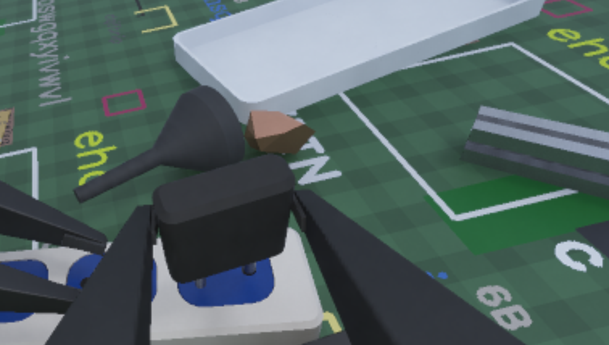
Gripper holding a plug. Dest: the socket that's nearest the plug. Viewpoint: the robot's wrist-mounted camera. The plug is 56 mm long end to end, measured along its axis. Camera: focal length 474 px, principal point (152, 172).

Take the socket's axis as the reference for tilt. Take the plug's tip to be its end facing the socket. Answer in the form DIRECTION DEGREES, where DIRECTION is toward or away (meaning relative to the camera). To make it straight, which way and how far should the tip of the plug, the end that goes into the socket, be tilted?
toward 8

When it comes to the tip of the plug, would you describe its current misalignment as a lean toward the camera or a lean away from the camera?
Away

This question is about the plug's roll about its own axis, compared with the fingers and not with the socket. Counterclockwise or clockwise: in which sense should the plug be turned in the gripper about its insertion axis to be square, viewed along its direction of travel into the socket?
Clockwise

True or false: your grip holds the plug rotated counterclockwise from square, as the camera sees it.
True

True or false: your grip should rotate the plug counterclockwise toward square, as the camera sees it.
False

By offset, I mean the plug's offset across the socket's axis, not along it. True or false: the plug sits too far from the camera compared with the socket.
False

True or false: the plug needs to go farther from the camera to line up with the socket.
True

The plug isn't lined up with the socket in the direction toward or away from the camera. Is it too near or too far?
Too near

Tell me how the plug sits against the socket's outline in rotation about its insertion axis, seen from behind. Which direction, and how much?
Counterclockwise, 13 degrees

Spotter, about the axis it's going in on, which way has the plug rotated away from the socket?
Counterclockwise
